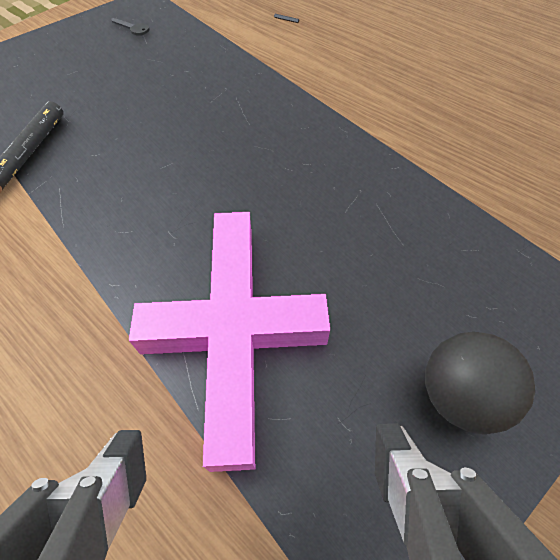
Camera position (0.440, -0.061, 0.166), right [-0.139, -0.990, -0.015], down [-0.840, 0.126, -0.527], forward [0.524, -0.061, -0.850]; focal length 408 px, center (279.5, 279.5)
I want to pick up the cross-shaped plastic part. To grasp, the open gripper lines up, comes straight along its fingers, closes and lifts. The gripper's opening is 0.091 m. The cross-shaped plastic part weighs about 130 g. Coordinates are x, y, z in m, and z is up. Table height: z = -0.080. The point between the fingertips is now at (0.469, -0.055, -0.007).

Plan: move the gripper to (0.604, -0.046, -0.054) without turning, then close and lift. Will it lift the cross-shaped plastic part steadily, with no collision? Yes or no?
Yes

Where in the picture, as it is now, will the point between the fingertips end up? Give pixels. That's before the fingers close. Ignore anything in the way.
(228, 250)

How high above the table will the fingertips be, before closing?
0.026 m
